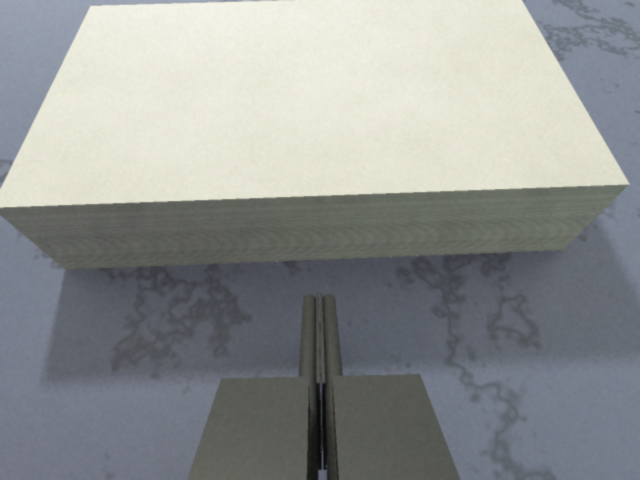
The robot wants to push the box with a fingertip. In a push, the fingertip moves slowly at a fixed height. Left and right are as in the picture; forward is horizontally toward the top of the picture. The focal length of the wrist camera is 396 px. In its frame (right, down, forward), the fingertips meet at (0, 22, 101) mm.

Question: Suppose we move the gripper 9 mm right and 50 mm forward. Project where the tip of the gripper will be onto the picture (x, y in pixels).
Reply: (348, 176)

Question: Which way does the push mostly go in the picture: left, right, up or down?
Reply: up

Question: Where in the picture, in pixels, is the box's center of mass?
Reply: (310, 119)

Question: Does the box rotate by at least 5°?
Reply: Yes.

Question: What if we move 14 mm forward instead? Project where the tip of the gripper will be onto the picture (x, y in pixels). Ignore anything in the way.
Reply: (319, 277)

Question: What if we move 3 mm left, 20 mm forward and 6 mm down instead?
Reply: (310, 269)

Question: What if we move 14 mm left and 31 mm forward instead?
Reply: (271, 228)

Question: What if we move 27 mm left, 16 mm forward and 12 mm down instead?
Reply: (231, 291)

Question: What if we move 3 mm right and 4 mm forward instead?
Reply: (332, 313)
